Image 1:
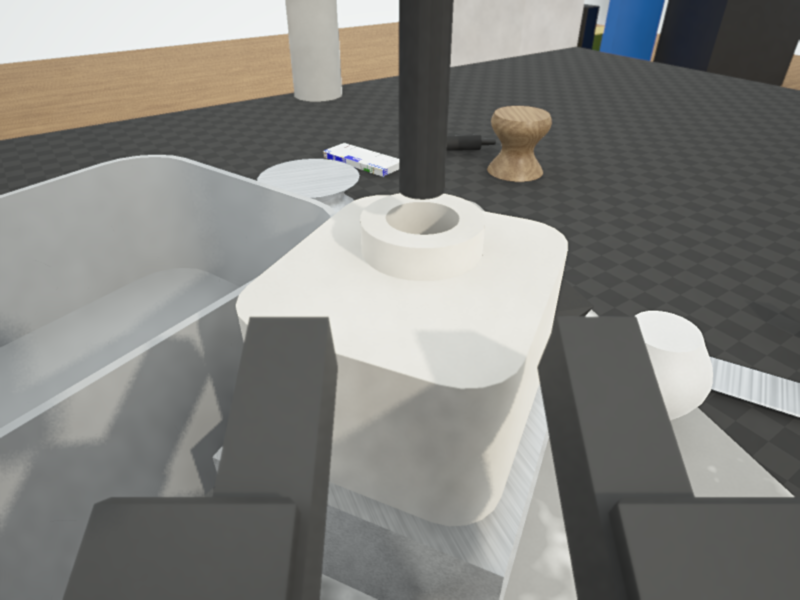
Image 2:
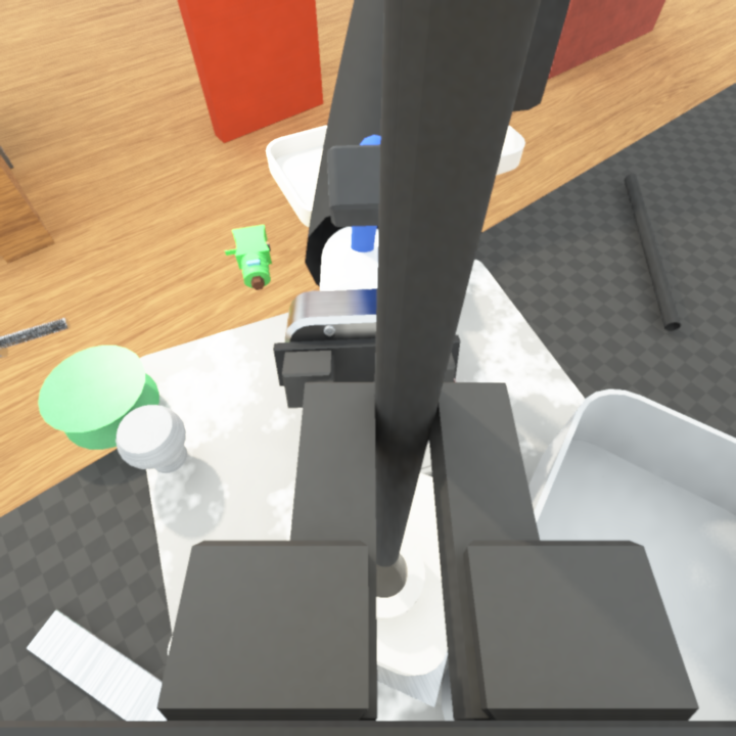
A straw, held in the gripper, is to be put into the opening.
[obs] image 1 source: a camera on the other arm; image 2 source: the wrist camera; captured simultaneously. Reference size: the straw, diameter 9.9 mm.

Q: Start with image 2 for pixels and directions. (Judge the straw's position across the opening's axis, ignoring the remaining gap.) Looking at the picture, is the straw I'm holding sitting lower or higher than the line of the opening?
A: higher
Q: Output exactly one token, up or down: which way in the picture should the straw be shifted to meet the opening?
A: down
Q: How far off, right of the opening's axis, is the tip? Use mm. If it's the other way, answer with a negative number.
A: 0
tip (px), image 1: (421, 190)
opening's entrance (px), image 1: (422, 217)
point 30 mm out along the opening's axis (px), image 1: (426, 81)
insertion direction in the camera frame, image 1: [0.00, 0.82, 0.57]
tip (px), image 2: (385, 551)
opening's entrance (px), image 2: (383, 571)
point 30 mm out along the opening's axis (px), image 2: (386, 552)
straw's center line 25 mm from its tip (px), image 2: (387, 532)
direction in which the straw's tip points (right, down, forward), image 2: [0.00, 0.55, 0.84]
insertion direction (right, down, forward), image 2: [0.00, 0.55, 0.84]
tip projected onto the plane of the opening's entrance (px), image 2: (384, 557)
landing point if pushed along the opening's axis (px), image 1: (420, 226)
